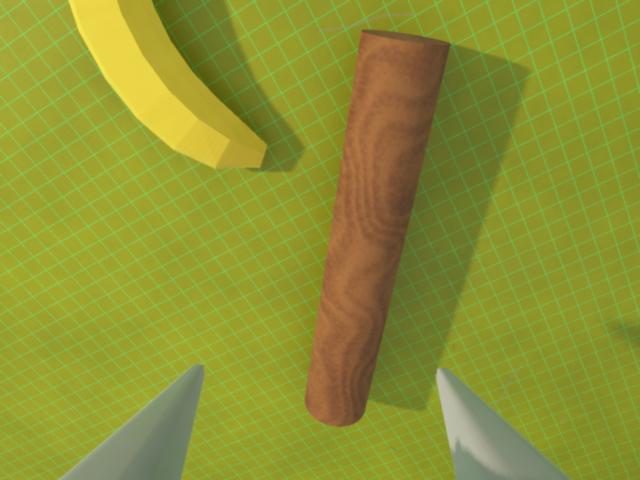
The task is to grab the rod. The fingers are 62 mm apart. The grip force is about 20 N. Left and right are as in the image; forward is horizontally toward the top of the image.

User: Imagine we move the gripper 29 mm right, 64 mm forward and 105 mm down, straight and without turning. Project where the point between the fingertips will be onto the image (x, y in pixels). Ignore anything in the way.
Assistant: (397, 62)

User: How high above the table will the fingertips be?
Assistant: 12 mm

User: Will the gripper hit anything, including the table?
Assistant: No

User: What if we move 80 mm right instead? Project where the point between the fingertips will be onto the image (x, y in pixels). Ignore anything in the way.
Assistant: (622, 373)

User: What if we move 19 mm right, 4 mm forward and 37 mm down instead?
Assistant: (378, 284)
